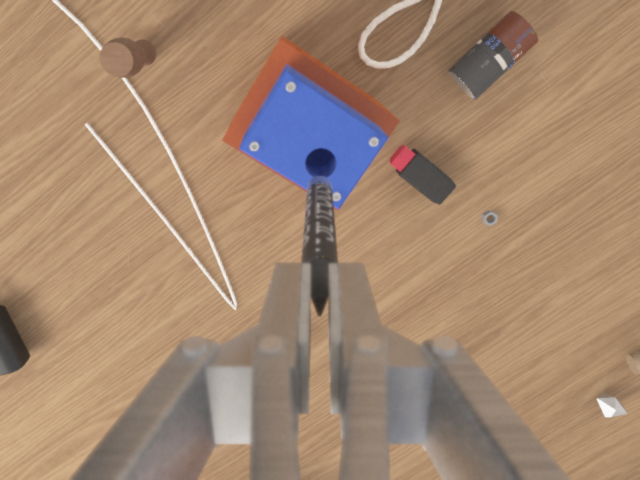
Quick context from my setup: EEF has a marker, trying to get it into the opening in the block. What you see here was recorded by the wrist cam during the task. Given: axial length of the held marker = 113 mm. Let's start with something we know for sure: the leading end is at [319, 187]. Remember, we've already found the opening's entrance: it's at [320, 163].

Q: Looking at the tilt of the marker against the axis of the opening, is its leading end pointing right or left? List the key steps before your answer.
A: Leading end at [319, 187]
50 mm back along its center line: [319, 226]
If it were straight, that would be at [328, 228]
The difference has a component of 8.5 px left
At about 2.81 px/mm, that's 8.5 / 2.81 = 3.0 mm
Its back end leans asin(3.0 / 50) = 3° that way, so its leading end points right
Answer: right

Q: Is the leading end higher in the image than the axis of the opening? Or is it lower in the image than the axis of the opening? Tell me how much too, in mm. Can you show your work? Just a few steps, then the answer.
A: Leading end at [319, 187], opening at [320, 163]
Gap along the axis ≈ 30.6 mm
Pushed straight in, it lands at [315, 169]
Its miss has a component of 5.8 px toward the bottom of the picture
Scale that way ≈ 1.99 px/mm
Offset = 5.8 / 1.99 = 2.9 mm
Answer: 2.9 mm lower
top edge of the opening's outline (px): [320, 148]
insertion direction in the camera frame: [-0.06, -0.38, 0.92]
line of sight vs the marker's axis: 16°
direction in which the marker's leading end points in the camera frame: [0.00, -0.37, 0.93]
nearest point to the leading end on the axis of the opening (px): [325, 180]
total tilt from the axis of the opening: 4°
